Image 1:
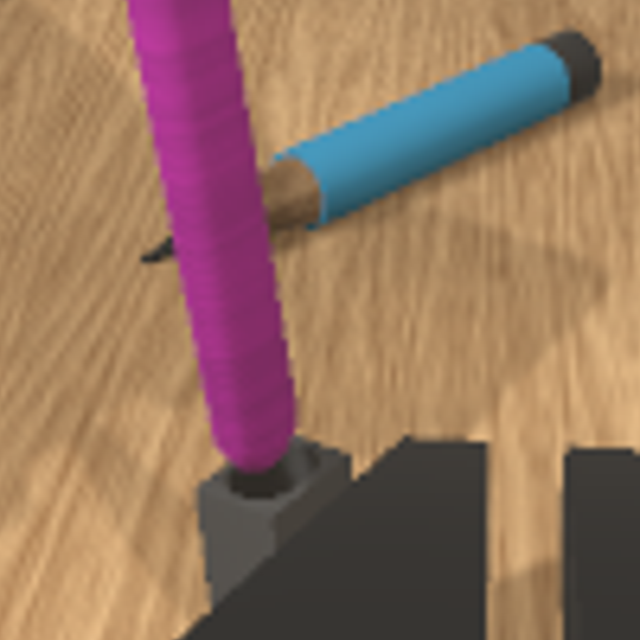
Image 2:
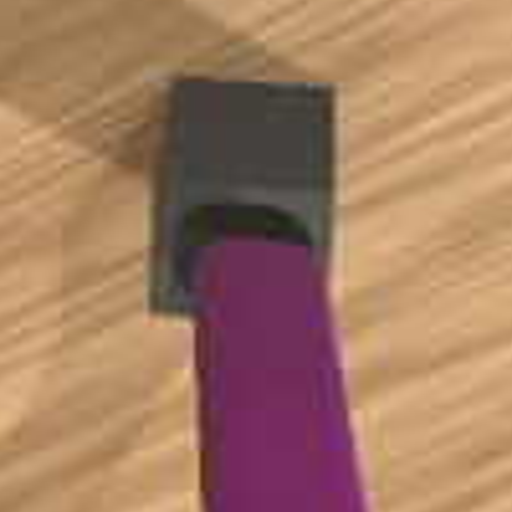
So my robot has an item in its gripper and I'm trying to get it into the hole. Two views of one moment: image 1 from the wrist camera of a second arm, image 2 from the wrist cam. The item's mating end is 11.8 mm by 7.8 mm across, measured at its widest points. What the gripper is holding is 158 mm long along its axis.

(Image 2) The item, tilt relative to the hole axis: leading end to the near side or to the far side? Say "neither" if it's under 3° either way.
neither

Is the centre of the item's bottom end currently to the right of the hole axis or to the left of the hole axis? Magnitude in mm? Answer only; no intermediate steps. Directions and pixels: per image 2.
1.5 mm right

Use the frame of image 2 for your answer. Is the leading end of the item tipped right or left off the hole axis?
Left

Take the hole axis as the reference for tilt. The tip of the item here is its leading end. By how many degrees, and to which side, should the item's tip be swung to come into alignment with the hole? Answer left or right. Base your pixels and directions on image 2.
3 degrees, right

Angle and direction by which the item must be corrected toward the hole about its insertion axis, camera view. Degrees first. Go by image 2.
4° counterclockwise

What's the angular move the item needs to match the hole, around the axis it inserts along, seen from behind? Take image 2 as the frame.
4 degrees counterclockwise
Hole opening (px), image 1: (273, 470)
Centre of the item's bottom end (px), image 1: (261, 455)
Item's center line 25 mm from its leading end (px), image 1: (230, 282)
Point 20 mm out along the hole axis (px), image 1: (257, 332)
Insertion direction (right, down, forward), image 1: [0.00, 0.83, 0.55]
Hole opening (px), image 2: (240, 254)
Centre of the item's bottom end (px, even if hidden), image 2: (257, 268)
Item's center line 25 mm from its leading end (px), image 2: (267, 367)
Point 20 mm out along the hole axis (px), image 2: (234, 324)
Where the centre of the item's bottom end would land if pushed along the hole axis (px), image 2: (257, 258)
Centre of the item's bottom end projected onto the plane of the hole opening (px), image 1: (263, 476)

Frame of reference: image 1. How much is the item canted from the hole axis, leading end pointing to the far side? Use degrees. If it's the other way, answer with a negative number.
2

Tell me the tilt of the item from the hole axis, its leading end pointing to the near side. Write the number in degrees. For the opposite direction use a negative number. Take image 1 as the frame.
-2
